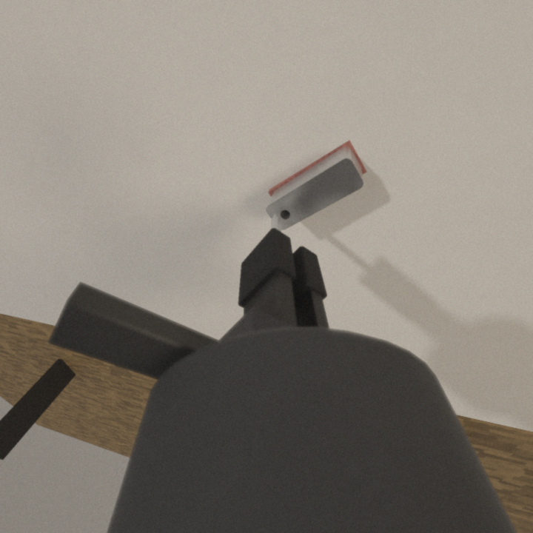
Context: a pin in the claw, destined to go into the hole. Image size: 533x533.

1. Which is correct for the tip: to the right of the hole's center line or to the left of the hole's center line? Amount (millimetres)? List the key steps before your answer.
Tip at (274, 214), hole at (285, 214)
Gap along the axis ≈ 1.3 mm
Pushed straight in, it lands at (275, 213)
Its miss has a component of 9.6 px to the left
Scale that way ≈ 1.74 px/mm
Offset = 9.6 / 1.74 = 5.5 mm
So: 5.5 mm left

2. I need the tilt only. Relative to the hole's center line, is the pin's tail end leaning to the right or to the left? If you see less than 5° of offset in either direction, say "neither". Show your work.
Tip at (274, 214)
10 mm back along its center line: (275, 223)
If it were straight, that would be at (271, 222)
The difference has a component of 4.1 px to the right
At about 1.83 px/mm, that's 4.1 / 1.83 = 2.2 mm
Its tail end leans asin(2.2 / 10) = 13° that way, so its tip points to the left
So: Right

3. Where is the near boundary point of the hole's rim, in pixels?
(286, 210)

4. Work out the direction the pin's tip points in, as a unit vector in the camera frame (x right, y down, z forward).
[-0.02, -0.62, 0.79]
